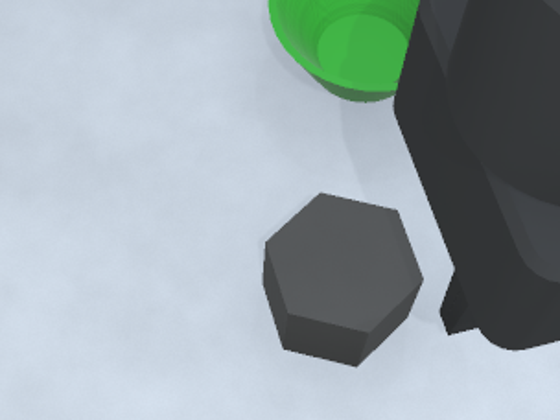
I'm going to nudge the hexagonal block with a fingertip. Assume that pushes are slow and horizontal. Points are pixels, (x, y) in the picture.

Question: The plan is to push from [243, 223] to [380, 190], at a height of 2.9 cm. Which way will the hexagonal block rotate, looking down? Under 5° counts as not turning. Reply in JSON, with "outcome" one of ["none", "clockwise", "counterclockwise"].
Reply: {"outcome": "clockwise"}
